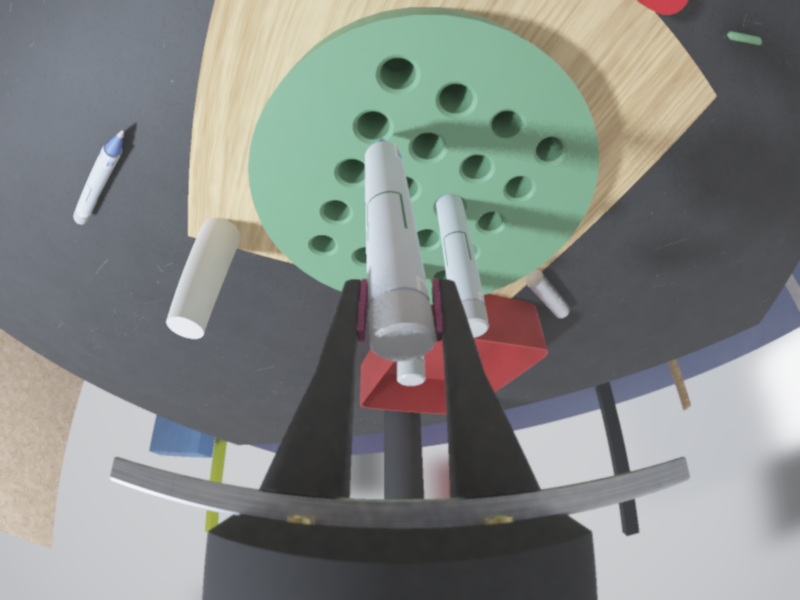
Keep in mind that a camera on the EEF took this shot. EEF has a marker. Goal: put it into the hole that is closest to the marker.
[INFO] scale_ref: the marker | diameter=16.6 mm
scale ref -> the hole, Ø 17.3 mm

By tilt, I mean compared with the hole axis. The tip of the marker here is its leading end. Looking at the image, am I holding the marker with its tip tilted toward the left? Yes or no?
Yes

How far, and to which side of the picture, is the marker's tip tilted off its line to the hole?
3° to the left

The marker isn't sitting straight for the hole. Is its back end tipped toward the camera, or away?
Toward

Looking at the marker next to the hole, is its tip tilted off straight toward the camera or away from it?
Its tip is tilted off away from the camera.

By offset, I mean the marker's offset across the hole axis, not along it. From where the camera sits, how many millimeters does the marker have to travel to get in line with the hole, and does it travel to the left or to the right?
5 mm, to the left

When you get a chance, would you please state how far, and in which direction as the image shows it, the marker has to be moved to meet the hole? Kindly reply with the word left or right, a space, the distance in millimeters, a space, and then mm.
left 5 mm

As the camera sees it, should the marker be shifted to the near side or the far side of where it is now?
the near side

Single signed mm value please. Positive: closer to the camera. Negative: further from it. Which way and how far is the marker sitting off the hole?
-4
